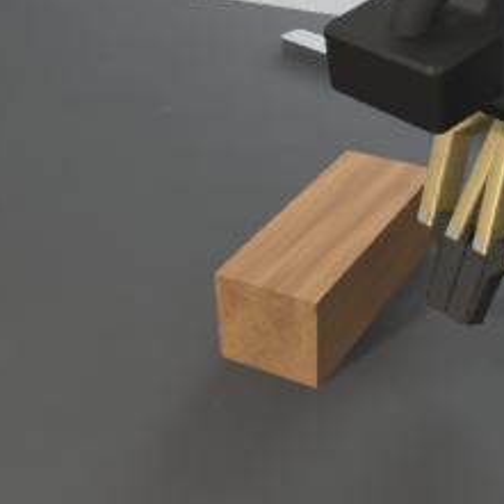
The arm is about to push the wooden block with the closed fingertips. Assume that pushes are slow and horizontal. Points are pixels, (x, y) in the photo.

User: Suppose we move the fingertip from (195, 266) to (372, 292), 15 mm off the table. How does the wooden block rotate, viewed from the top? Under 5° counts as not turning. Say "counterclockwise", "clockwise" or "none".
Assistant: counterclockwise
